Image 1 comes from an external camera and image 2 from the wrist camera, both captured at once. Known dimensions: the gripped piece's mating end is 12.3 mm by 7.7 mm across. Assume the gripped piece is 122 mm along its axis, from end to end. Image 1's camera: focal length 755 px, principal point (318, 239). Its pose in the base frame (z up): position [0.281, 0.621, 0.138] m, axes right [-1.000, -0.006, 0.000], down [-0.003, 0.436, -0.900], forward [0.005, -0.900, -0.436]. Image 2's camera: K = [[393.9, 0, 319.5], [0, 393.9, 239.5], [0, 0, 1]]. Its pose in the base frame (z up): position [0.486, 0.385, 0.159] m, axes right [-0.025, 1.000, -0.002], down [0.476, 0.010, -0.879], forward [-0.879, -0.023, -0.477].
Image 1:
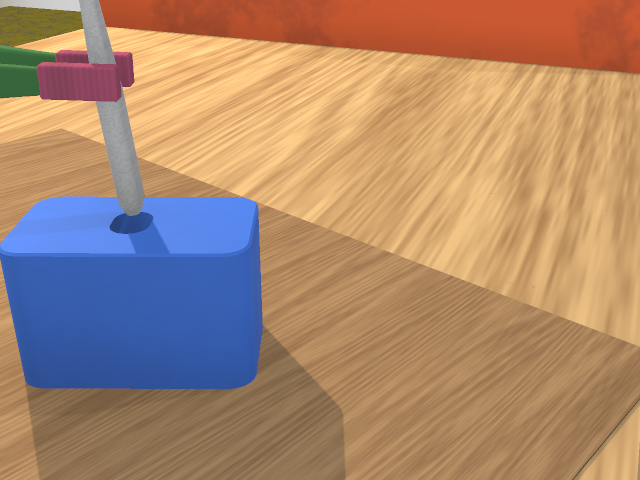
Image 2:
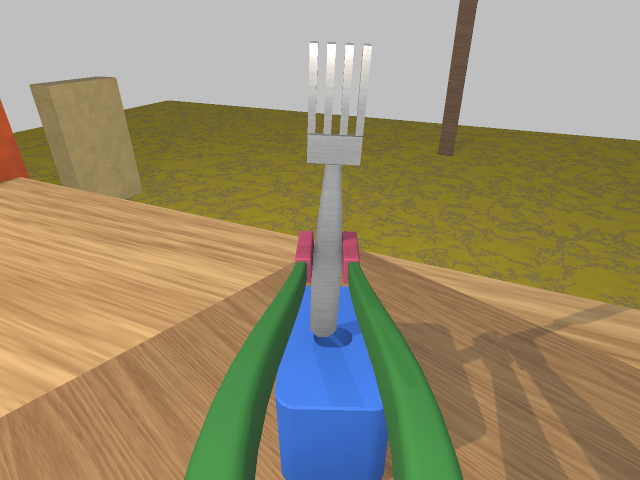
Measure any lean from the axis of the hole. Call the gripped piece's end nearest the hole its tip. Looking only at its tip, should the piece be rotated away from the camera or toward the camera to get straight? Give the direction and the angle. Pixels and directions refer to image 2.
Toward the camera, 4°

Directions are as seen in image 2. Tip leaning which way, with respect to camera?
Away from the camera.

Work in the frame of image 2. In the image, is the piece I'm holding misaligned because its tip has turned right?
No
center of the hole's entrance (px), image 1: (131, 222)
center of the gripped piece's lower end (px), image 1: (134, 211)
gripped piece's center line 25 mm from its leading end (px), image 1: (119, 143)
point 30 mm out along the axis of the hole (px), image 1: (121, 137)
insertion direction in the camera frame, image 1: [0.00, 0.90, 0.44]
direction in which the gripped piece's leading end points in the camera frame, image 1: [0.08, 0.88, 0.47]
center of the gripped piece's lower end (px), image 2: (322, 333)
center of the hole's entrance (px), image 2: (332, 337)
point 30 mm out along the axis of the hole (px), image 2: (333, 284)
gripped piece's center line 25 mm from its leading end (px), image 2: (325, 292)
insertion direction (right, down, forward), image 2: [0.00, 0.88, 0.48]
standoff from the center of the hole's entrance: 2.1 mm
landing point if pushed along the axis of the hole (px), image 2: (322, 336)
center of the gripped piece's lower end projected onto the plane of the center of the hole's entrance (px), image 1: (135, 216)
